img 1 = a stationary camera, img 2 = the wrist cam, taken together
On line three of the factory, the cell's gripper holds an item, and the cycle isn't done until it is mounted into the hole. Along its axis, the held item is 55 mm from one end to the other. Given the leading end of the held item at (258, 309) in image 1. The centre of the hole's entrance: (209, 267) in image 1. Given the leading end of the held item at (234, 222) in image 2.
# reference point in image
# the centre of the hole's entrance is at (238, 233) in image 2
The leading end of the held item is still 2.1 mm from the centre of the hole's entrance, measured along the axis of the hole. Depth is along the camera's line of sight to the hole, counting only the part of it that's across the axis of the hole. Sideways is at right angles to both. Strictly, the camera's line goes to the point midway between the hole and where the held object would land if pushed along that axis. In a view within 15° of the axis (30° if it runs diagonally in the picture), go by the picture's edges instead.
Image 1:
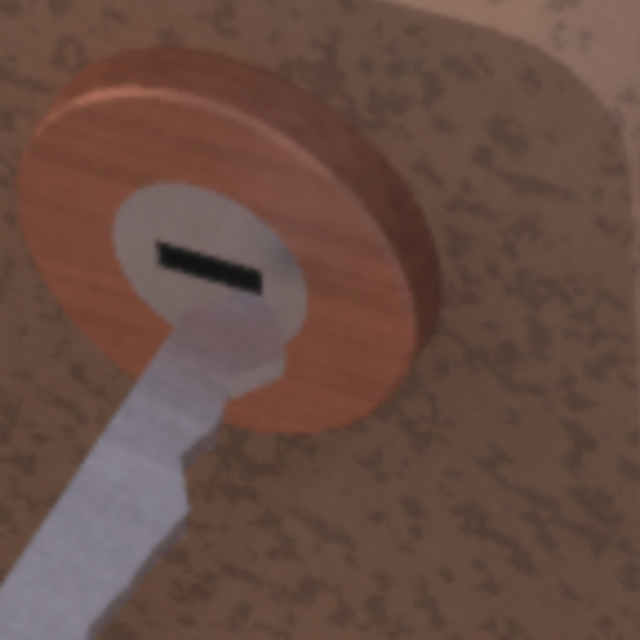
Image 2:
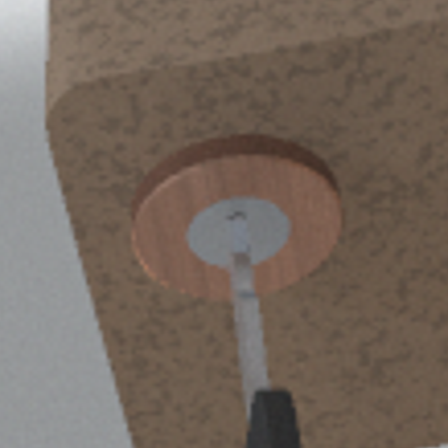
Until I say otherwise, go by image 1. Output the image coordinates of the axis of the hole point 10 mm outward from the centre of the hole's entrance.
(131, 385)
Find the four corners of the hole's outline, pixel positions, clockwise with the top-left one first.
(155, 239), (261, 269), (263, 296), (158, 265)
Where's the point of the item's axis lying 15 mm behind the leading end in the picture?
(139, 492)
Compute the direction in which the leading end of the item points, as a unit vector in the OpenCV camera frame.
[0.42, -0.47, 0.78]
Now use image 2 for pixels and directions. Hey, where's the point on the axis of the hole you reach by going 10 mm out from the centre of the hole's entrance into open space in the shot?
(246, 292)
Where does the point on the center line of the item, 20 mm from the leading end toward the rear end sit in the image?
(251, 348)
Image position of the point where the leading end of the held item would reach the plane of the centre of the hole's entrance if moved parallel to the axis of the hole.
(233, 210)
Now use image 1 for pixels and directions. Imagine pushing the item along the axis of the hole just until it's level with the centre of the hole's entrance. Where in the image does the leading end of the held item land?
(274, 284)
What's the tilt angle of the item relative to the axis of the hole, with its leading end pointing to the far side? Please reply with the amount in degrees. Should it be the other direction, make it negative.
0.0
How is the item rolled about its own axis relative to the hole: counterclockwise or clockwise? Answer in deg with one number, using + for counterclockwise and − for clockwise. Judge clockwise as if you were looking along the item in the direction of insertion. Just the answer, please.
-10.7
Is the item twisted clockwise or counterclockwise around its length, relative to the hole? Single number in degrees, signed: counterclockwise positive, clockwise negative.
-10.7
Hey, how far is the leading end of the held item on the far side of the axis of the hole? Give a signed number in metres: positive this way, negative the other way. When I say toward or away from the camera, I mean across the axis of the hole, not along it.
-0.0021
